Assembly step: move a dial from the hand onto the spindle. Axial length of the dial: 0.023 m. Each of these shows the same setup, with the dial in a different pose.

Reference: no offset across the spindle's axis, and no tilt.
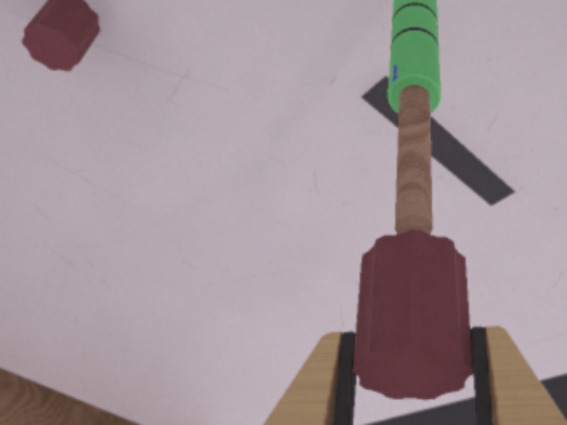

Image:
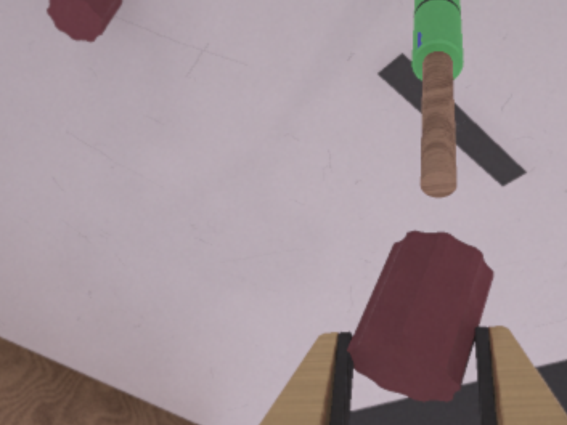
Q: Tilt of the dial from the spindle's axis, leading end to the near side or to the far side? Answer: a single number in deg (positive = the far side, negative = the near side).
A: -2
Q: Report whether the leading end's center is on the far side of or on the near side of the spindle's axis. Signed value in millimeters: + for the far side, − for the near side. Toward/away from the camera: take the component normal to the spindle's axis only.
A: 1.7
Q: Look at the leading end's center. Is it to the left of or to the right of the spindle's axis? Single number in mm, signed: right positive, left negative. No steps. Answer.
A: 0.6
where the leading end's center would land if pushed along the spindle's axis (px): (441, 190)
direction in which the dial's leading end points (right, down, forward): [0.32, -0.77, 0.55]
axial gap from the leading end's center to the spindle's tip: 19.1 mm

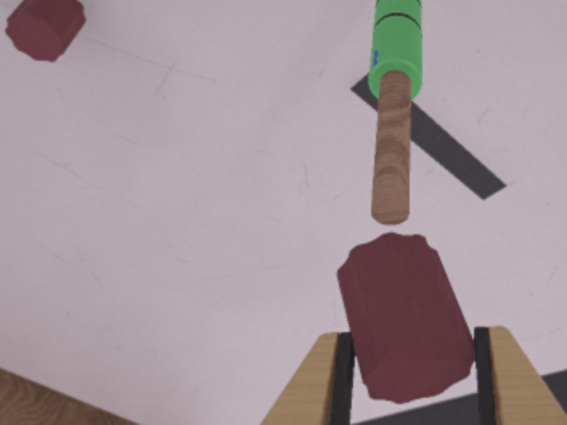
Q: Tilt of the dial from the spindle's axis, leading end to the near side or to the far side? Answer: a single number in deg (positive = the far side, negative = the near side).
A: 3
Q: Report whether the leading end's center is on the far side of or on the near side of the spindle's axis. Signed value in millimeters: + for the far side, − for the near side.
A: 4.1
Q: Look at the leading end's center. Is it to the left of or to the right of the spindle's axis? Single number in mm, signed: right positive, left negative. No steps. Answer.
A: 0.0
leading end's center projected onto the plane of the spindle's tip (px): (389, 226)
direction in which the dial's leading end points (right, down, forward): [-0.26, -0.73, 0.64]
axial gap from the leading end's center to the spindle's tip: 10.4 mm

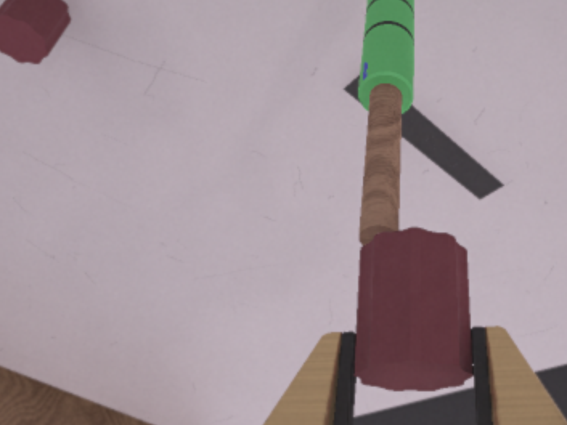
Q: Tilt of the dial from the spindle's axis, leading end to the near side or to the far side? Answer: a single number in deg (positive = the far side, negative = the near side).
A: -11
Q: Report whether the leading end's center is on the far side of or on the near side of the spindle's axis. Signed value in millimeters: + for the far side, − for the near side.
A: -0.4
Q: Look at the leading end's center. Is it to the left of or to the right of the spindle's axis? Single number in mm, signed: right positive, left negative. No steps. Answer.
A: 6.6
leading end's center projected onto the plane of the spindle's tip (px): (413, 238)
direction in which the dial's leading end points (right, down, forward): [0.01, -0.89, 0.45]
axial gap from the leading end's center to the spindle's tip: 3.5 mm
